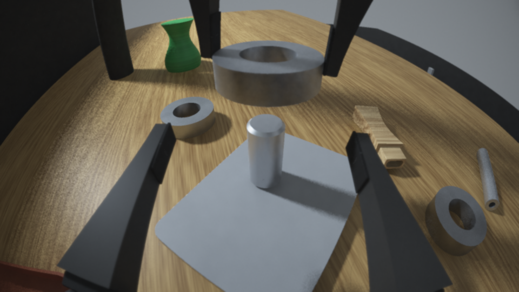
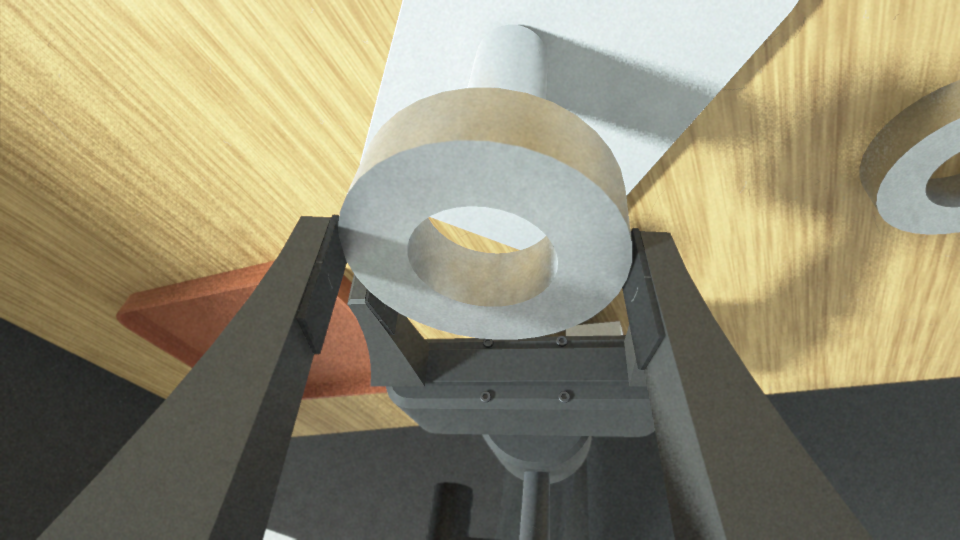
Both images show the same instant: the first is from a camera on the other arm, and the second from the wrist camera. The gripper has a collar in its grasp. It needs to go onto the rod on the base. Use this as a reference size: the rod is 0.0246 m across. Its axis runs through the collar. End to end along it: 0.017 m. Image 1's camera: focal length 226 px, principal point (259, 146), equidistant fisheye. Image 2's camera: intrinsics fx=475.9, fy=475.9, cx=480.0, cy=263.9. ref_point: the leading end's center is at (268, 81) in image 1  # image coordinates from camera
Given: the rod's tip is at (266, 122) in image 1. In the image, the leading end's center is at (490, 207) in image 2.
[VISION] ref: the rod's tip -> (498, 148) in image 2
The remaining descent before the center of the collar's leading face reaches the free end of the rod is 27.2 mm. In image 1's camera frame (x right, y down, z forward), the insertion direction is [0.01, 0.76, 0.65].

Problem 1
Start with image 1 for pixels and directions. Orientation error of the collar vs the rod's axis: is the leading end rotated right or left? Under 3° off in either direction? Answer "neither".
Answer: neither
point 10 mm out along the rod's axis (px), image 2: (495, 171)
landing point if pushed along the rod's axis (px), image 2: (500, 139)
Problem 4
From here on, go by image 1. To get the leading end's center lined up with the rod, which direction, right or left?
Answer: left
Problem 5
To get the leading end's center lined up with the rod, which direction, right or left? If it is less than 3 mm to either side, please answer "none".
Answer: none
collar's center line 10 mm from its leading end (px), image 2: (485, 238)
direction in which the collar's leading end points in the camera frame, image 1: [0.01, 0.76, 0.65]
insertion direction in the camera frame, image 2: [0.11, -0.76, 0.64]
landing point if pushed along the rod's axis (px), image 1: (267, 120)
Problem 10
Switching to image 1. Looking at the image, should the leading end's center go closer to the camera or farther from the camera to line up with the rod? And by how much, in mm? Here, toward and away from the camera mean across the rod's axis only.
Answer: 3.1 mm closer
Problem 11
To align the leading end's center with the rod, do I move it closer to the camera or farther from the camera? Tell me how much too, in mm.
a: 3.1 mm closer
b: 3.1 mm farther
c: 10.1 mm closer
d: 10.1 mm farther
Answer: a
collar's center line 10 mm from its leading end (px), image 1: (268, 64)
